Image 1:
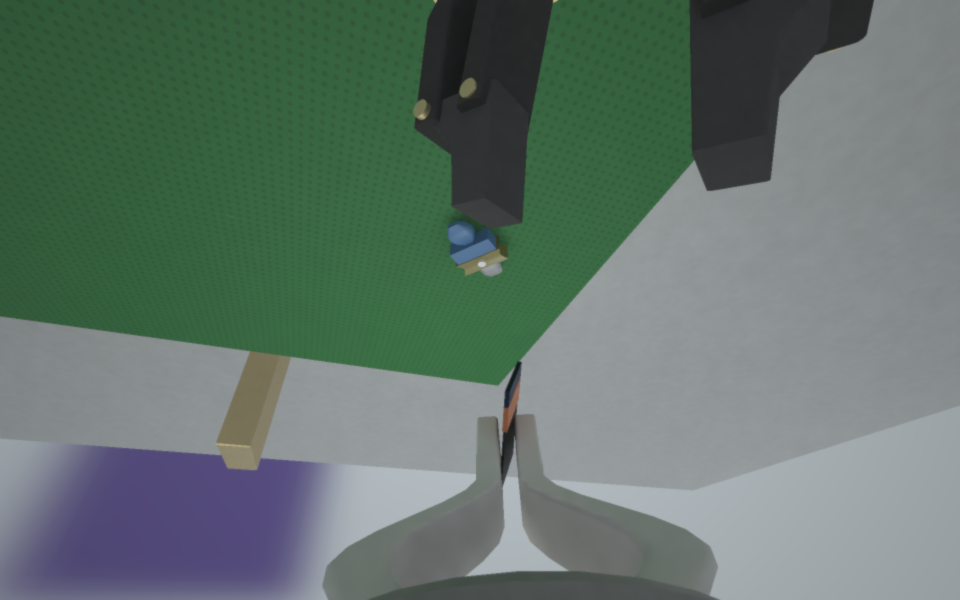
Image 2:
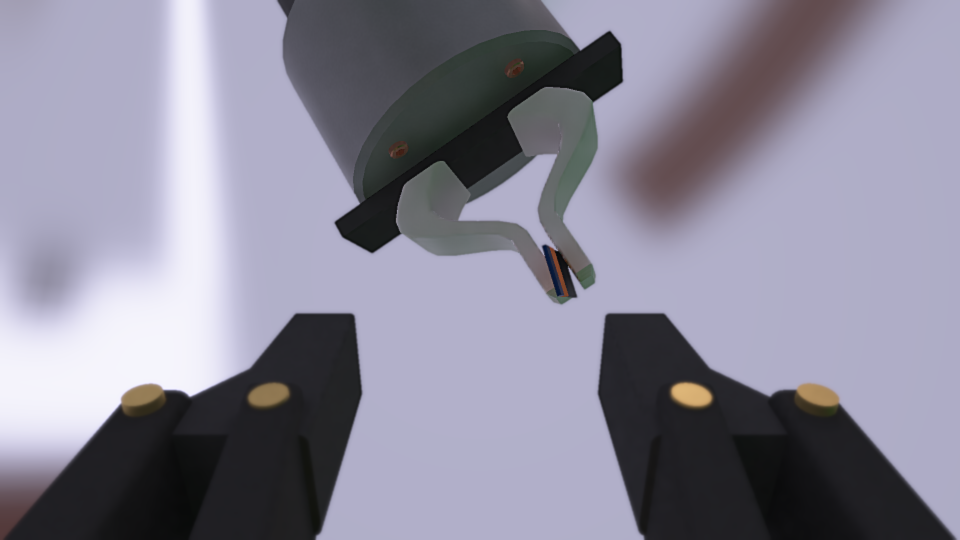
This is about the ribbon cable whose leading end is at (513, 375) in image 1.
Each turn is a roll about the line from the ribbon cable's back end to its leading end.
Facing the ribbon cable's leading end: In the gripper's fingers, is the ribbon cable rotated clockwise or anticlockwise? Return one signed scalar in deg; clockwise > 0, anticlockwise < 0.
+16

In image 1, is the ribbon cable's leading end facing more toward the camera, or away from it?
Toward
